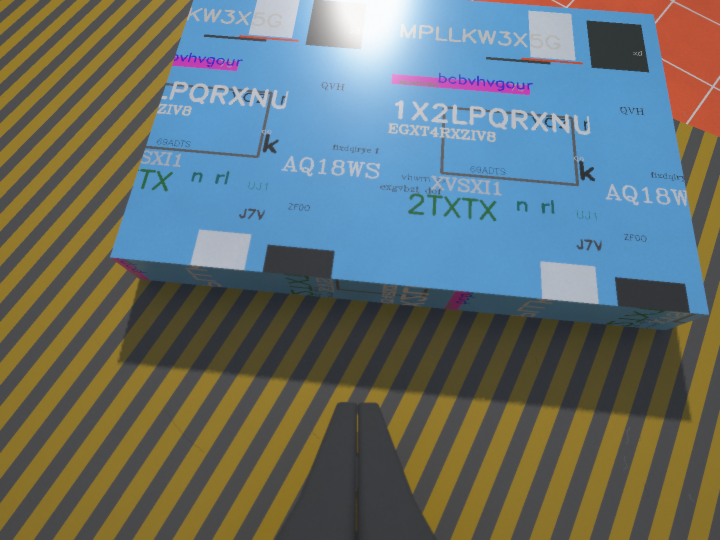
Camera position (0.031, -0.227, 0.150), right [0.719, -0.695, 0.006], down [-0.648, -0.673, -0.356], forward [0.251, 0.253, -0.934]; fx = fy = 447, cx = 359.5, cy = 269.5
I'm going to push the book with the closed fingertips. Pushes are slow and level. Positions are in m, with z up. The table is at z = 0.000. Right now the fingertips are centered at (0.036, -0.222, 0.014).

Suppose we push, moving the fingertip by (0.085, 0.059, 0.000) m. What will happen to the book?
It slides along with almost no turn.

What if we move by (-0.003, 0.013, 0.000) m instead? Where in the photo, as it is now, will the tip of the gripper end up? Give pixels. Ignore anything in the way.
(318, 386)

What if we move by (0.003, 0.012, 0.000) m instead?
(336, 376)
